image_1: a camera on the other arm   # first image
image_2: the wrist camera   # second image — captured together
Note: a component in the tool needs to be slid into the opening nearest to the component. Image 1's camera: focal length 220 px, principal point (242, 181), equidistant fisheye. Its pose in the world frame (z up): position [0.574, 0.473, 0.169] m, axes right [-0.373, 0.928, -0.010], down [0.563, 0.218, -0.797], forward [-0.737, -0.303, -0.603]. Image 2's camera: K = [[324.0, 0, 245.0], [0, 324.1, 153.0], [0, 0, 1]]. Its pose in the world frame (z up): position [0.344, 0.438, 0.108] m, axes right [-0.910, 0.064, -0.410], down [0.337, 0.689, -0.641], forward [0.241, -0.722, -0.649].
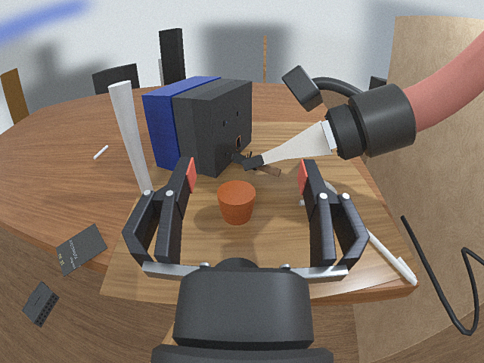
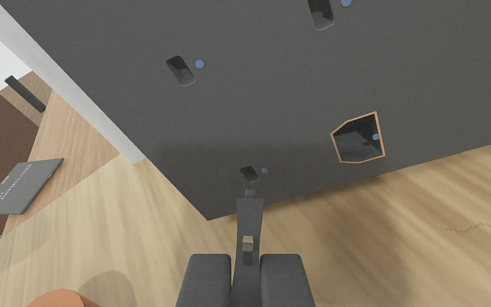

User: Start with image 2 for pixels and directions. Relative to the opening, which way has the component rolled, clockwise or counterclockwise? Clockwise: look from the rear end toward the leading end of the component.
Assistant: clockwise

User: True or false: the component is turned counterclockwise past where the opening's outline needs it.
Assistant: False

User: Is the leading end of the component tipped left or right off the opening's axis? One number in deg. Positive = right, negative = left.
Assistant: +3

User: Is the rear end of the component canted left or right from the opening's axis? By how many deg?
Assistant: left, 3 degrees

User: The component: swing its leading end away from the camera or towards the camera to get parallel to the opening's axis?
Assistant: away

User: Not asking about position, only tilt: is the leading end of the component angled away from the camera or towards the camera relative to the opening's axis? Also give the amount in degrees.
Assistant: towards, 5 degrees

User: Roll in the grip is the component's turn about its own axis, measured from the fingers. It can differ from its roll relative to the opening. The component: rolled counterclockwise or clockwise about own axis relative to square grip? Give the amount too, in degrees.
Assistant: 0 degrees

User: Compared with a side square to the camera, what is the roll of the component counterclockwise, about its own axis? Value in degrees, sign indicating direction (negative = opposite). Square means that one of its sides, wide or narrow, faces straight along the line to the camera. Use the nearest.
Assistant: +1
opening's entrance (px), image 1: (225, 155)
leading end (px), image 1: (232, 156)
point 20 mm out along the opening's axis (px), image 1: (240, 158)
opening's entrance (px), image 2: (249, 174)
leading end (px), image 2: (250, 195)
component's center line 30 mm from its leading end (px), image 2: (245, 301)
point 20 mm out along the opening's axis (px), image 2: (251, 229)
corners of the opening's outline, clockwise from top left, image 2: (239, 169), (251, 165), (260, 179), (248, 183)
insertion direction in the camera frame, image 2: [-0.01, -0.71, 0.71]
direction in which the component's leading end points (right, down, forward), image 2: [0.05, -0.76, 0.65]
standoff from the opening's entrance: 8 mm
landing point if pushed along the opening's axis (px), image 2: (249, 174)
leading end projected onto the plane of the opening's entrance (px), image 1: (225, 155)

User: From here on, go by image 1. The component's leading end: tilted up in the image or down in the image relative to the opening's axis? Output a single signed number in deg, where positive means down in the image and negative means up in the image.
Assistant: -5

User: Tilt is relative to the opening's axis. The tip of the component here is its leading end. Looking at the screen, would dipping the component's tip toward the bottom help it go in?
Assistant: Yes
